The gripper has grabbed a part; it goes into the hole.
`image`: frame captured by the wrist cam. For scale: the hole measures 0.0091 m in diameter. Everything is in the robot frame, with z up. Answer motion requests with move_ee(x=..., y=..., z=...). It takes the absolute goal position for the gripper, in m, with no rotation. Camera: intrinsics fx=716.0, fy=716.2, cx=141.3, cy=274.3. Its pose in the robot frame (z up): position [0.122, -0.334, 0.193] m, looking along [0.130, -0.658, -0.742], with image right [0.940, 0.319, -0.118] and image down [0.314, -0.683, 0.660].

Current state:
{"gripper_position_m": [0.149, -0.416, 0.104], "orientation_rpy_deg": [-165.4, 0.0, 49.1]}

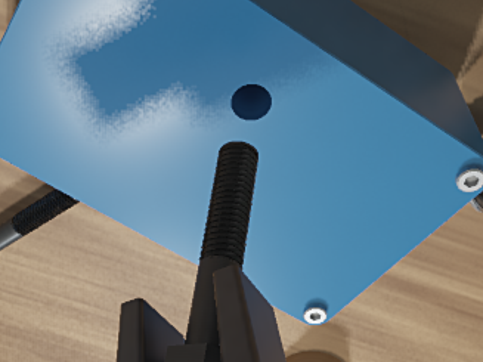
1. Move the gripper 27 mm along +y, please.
move_ee(x=0.149, y=-0.389, z=0.104)
